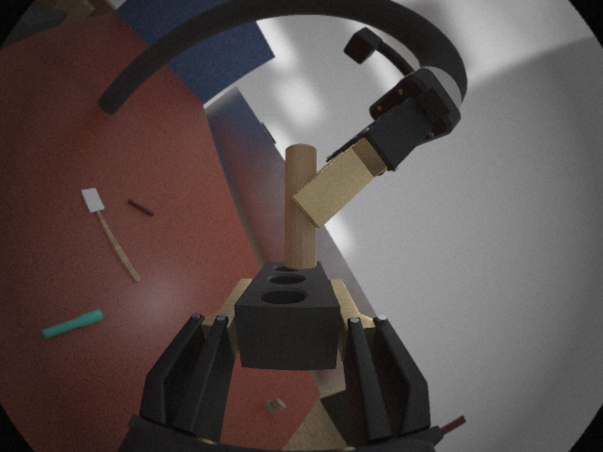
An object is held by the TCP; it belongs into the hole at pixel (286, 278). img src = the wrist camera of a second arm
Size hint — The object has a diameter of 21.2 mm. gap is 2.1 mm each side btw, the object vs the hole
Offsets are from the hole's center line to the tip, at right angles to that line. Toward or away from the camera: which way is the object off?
Toward the camera

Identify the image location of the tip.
(300, 267)

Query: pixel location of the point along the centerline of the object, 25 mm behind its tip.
(300, 229)

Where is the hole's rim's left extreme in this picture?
(269, 278)

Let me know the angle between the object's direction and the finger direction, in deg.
48°

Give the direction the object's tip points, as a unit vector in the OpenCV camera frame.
[0.00, 1.00, 0.04]

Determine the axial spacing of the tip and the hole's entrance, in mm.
11.2 mm

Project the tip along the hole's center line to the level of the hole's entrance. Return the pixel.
(300, 282)

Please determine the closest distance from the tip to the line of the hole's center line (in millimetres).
15.2 mm
